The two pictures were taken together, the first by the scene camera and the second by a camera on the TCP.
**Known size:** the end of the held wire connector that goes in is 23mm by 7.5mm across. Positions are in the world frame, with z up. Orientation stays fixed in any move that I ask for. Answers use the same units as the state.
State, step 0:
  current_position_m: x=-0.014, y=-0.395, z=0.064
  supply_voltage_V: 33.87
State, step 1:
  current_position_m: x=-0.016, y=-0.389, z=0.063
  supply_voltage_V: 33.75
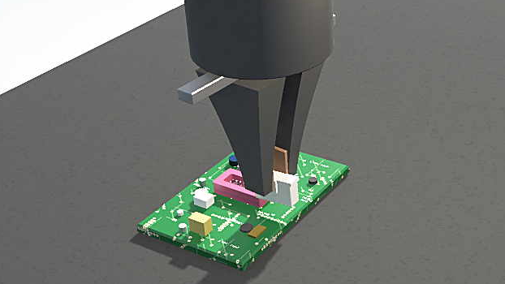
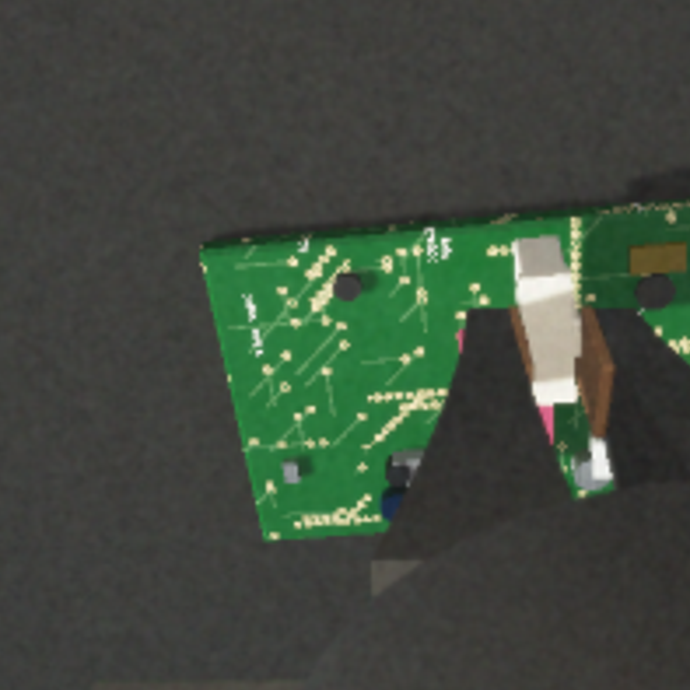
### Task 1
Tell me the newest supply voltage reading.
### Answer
33.75 V
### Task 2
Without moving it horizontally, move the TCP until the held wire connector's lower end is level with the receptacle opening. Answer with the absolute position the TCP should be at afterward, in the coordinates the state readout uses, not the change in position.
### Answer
x=-0.016, y=-0.389, z=0.062
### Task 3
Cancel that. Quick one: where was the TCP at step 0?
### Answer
x=-0.014, y=-0.395, z=0.064
